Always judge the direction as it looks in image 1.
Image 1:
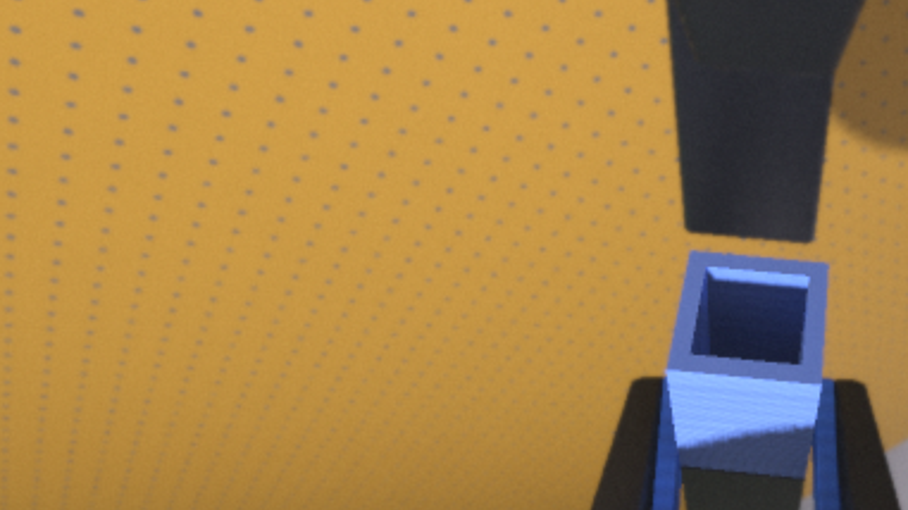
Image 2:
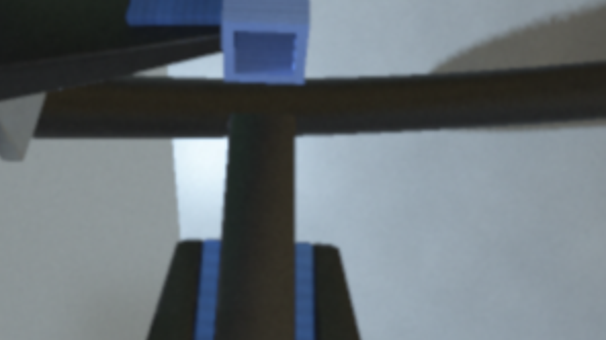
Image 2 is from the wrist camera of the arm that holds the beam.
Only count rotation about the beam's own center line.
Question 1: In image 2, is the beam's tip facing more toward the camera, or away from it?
Away
